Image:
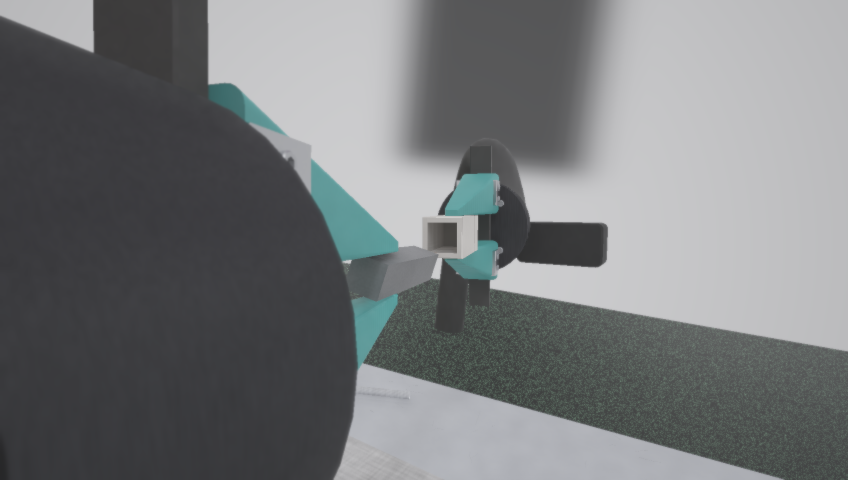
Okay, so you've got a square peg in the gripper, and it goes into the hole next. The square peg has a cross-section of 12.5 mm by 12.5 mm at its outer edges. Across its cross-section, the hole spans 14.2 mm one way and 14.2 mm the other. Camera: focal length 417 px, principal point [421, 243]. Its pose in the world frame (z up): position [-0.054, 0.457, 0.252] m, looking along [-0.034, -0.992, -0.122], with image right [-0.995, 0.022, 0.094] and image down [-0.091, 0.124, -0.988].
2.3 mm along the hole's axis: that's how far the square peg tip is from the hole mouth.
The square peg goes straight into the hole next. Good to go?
Not yet. Tilt the square peg's tail end 3° down in the image, pivoting on its leading end. Roll it 17° counterclockwise, as seen from its tail end. Shift the square peg 7.7 mm up in the image and 12.5 mm towards the camera. Then push it straight in.
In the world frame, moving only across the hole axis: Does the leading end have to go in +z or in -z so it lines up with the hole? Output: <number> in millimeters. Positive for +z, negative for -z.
12.5
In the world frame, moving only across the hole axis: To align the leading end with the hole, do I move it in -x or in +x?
-x
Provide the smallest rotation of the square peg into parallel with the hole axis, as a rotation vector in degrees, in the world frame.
[-3, 1, 0]
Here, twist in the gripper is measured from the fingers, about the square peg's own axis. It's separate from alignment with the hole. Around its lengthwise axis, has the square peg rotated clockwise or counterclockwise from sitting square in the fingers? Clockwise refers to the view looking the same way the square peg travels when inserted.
Clockwise
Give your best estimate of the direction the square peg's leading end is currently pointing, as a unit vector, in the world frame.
[-0.31, -0.95, -0.06]
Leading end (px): [422, 262]
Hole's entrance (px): [442, 237]
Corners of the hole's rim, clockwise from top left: [427, 222], [457, 222], [457, 253], [427, 252]
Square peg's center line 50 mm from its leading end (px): [382, 272]
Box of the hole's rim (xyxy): [427, 222, 457, 253]
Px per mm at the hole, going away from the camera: 2.1
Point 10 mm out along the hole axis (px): [436, 239]
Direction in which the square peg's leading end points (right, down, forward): [0.28, -0.03, 0.96]
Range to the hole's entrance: 19.4 cm
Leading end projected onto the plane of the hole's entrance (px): [423, 261]
